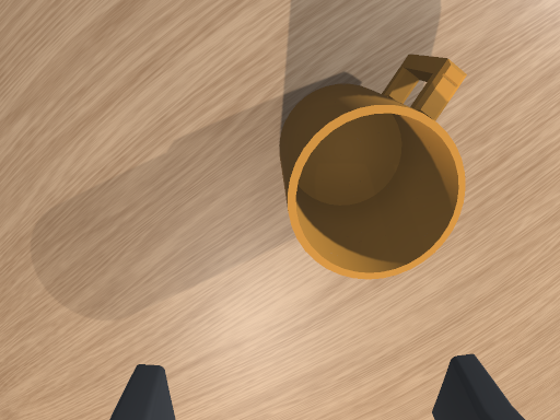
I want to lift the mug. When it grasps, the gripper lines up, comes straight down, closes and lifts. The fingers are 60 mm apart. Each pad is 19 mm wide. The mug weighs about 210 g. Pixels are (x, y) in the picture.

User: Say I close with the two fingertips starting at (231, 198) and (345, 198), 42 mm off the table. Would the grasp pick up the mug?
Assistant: Yes.
